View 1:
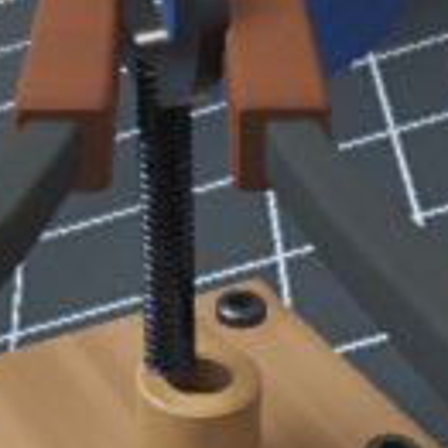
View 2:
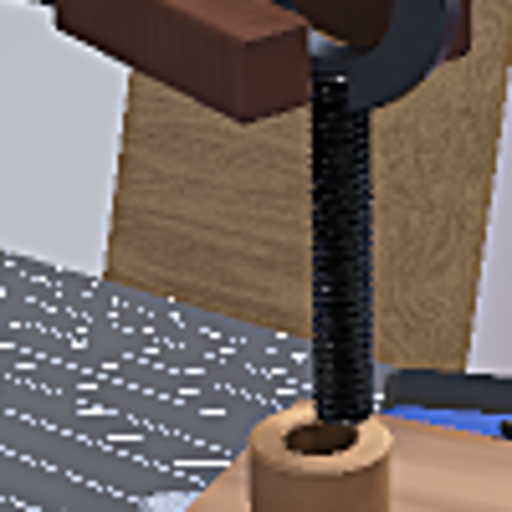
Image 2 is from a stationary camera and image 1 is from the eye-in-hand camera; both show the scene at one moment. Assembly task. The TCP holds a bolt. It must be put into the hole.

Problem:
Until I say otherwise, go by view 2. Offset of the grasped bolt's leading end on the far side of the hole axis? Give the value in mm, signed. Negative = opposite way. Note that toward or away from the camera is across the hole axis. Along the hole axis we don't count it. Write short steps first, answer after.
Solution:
View 2: tip at (344, 413), hole at (318, 436)
View 1: tip at (170, 363), hole at (199, 373)
Let g be the gap along the axis, d the offset away from view 2's camera, and s the offset to the right in view 2
s ≈ 2.1 mm
In view 2 it looks 1.8 mm out along the axis: 0.88 g + 0.47 d = 1.8
In view 1 it looks 0.9 mm out along the axis: 0.82 g - 0.47 d + 0.33 s = 0.9
Solving: g = 1.2 mm, d = 1.6 mm
Answer: 1.6

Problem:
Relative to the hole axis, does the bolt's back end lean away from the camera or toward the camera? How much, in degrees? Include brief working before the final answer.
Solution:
If it were straight, the bolt would be seen about 62° from end-on
It's seen about 63° from end-on
Its back end leans 63 - 62 = 1° away from the camera, so its tip points toward the camera
Answer: 1° away

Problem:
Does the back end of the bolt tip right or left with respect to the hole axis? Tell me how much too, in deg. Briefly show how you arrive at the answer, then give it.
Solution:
Tip at (344, 413)
30 mm back along its center line: (340, 64)
If it were straight, that would be at (336, 67)
The difference has a component of 3.7 px right
At about 13.03 px/mm, that's 3.7 / 13.03 = 0.3 mm
Its back end leans asin(0.3 / 30) = 1° that way, so its tip points left
Answer: 1° right

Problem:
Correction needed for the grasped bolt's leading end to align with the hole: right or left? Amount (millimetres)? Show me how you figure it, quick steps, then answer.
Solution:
Tip at (344, 413), hole at (318, 436)
Gap along the axis ≈ 1.1 mm
Pushed straight in, it lands at (344, 425)
Its miss has a component of 25.8 px right
Scale that way ≈ 12.41 px/mm
Offset = 25.8 / 12.41 = 2.1 mm
Answer: 2.1 mm left
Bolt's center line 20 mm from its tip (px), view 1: (165, 165)
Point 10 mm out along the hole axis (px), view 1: (199, 276)
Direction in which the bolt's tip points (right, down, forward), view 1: [0.02, 0.96, 0.27]
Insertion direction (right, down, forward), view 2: [0.03, 0.89, 0.46]
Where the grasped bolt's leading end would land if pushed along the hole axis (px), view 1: (170, 374)
